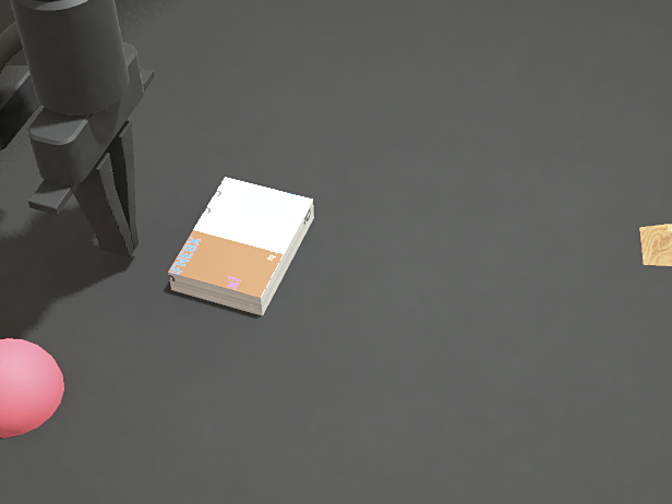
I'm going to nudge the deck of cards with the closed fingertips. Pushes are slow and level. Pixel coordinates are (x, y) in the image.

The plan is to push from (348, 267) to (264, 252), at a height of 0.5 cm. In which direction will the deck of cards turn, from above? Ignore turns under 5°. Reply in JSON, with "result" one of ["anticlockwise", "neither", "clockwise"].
{"result": "neither"}
